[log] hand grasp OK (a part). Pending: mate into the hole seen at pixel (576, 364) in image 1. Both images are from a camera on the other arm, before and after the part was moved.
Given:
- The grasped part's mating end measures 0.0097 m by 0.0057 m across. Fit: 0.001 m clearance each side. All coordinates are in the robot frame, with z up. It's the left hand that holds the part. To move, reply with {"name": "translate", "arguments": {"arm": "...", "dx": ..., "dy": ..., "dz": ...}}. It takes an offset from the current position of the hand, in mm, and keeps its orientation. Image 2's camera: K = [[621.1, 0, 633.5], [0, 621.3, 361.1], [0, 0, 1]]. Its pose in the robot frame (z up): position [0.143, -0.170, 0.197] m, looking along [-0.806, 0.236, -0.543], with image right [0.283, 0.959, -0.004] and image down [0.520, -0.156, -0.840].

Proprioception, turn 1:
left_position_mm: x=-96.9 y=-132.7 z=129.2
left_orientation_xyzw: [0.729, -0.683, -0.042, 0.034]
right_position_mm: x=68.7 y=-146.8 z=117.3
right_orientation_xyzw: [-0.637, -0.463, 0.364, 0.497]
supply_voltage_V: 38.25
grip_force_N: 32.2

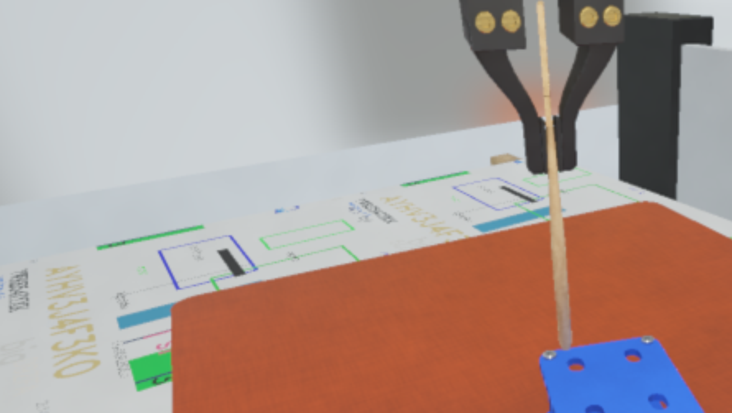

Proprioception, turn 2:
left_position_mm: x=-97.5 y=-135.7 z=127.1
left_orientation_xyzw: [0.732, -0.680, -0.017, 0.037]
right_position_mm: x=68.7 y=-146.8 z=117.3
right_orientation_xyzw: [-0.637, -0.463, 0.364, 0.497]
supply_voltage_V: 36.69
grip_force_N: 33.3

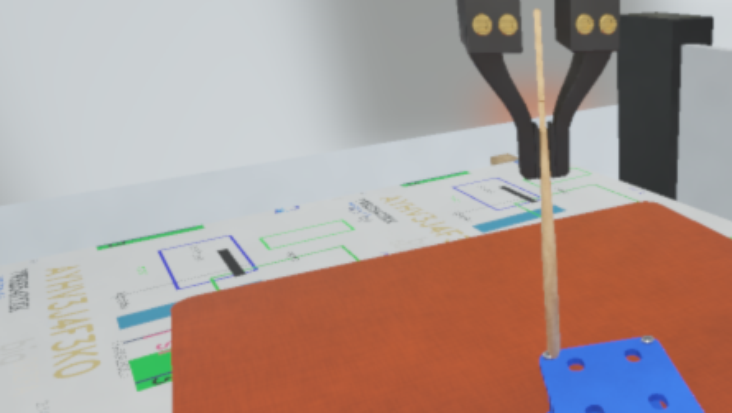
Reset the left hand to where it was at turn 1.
{"name": "translate", "arguments": {"arm": "left", "dx": 0.6, "dy": 3.0, "dz": 2.1}}
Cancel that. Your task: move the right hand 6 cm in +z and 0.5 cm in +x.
{"name": "translate", "arguments": {"arm": "right", "dx": 5.0, "dy": 0.0, "dz": 60.0}}
